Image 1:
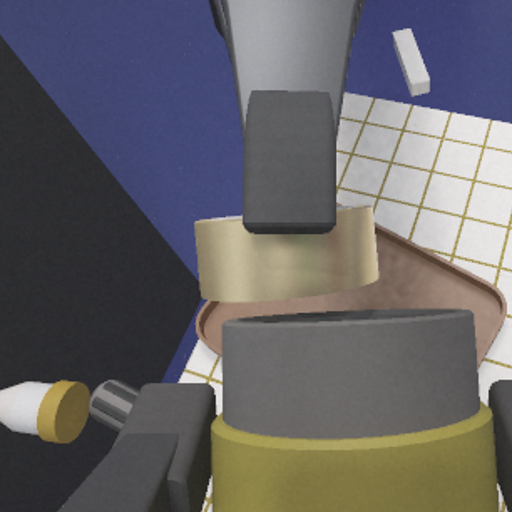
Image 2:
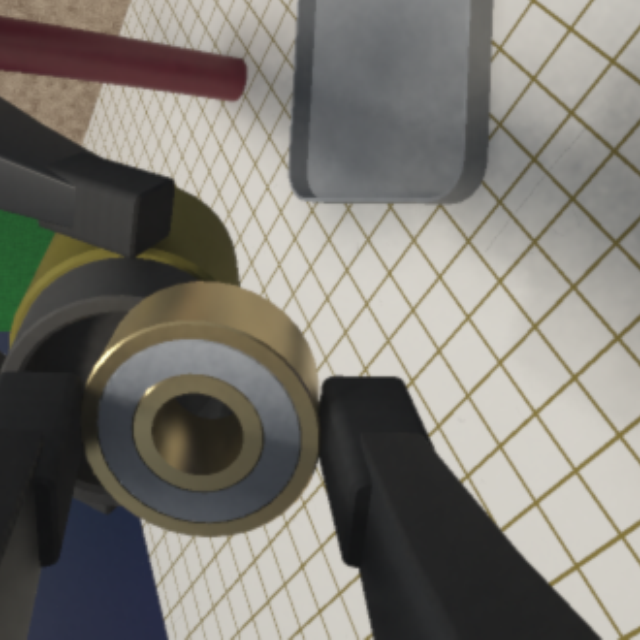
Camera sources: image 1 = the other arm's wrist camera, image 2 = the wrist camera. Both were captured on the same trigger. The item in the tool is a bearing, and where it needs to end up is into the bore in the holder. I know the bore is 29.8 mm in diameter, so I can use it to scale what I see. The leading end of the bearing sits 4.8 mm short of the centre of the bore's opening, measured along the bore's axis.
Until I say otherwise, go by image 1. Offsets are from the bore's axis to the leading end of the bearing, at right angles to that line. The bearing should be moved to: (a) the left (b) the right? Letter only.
b
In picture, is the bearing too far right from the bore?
No
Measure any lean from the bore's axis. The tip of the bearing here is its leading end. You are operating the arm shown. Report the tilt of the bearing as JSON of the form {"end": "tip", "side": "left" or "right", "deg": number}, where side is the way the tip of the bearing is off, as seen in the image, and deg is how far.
{"end": "tip", "side": "right", "deg": 3}
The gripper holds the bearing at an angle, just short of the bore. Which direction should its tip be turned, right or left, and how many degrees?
Left, 3 degrees
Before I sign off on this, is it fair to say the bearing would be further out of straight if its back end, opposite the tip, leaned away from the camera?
No
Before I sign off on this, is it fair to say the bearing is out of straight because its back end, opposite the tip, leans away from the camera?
No
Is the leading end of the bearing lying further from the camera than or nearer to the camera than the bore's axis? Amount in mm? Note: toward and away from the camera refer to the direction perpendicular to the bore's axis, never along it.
Further, 11.9 mm
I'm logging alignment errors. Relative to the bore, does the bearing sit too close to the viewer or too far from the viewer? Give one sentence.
It sits too far from the viewer.
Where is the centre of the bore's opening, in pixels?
[347, 314]
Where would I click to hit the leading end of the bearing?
[291, 284]
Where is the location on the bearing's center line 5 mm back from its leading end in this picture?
[288, 254]
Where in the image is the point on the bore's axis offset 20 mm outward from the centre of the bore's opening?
[342, 178]
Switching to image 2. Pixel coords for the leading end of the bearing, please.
[209, 382]
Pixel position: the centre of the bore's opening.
[121, 408]
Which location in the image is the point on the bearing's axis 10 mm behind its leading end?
[199, 425]
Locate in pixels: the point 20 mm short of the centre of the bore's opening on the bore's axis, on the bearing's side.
[103, 515]
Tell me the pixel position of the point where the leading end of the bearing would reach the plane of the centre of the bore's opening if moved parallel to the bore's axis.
[209, 362]
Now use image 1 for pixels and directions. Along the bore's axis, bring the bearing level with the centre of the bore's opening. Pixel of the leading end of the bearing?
[292, 314]
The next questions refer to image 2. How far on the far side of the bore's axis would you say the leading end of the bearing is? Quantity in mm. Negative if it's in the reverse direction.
-8.4
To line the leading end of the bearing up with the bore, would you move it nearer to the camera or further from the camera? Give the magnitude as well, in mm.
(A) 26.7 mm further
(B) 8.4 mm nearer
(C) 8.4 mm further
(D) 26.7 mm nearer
C
